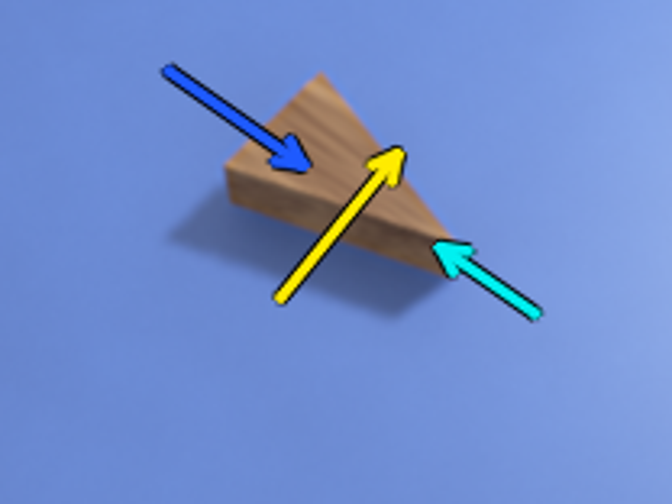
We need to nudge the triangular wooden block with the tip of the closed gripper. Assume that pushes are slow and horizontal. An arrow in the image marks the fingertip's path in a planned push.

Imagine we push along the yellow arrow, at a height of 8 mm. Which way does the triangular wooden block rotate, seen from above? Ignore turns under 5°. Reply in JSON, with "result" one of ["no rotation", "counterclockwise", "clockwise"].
{"result": "counterclockwise"}
